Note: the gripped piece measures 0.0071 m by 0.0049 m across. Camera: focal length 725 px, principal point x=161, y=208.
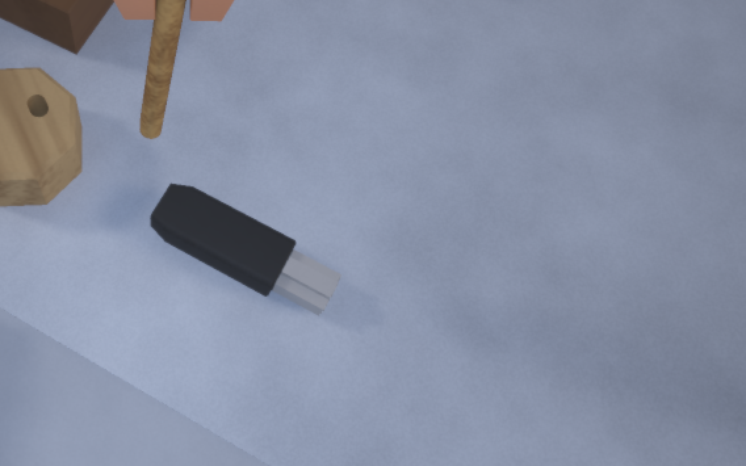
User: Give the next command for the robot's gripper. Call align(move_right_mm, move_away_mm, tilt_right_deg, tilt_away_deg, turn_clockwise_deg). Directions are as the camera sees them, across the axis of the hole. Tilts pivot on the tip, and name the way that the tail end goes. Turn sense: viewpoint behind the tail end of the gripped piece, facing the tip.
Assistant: align(-26.8, 34.0, -7, -3, -26)
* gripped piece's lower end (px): x=150, y=125
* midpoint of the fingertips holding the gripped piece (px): x=173, y=6
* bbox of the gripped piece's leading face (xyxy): [139, 111, 161, 138]
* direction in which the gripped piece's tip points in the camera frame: [-0.10, 0.44, 0.89]
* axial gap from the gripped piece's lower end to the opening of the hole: 39.3 mm
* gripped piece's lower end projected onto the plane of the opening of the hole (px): x=152, y=195
